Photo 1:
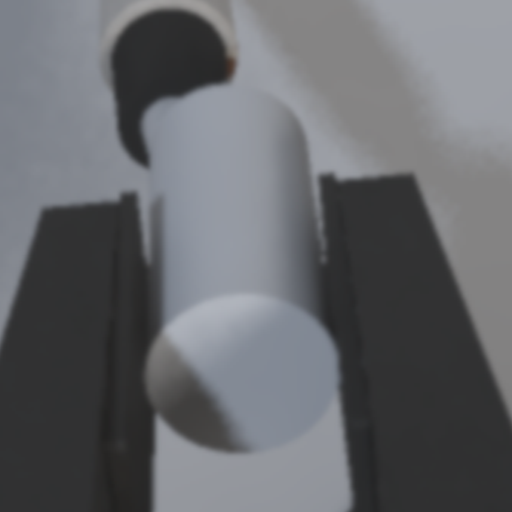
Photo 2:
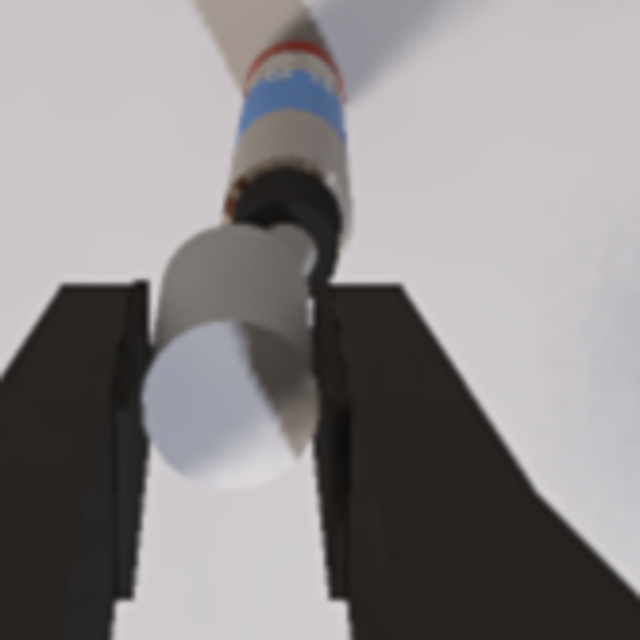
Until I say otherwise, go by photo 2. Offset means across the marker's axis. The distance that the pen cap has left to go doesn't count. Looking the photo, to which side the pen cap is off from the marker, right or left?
Left

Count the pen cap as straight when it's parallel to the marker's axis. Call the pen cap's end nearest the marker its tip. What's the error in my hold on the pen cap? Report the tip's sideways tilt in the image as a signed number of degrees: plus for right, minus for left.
-2°

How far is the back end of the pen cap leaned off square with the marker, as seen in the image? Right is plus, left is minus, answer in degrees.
2°

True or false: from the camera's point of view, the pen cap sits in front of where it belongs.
False

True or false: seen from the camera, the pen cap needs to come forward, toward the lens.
True

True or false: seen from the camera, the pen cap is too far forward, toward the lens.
False
